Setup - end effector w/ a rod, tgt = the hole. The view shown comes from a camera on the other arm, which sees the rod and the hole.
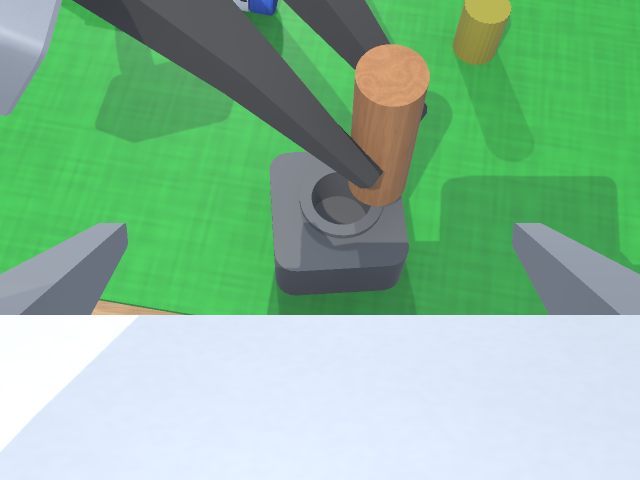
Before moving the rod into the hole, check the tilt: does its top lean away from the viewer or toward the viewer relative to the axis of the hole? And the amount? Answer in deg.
toward, 4°
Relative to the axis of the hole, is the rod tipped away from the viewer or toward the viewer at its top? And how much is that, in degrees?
toward, 4°
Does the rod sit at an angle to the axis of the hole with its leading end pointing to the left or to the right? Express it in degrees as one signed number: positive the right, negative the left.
2
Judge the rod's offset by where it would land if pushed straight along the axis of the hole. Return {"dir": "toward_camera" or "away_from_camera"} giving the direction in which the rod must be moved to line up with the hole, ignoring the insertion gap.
{"dir": "toward_camera"}
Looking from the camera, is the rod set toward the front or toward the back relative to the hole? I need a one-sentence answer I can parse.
It is set toward the back.
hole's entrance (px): [341, 197]
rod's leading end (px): [377, 180]
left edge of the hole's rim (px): [311, 192]
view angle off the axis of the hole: 30°
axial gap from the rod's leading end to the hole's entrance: 2.8 mm
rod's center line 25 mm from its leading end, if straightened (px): [383, 146]
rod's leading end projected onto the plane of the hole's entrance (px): [376, 183]
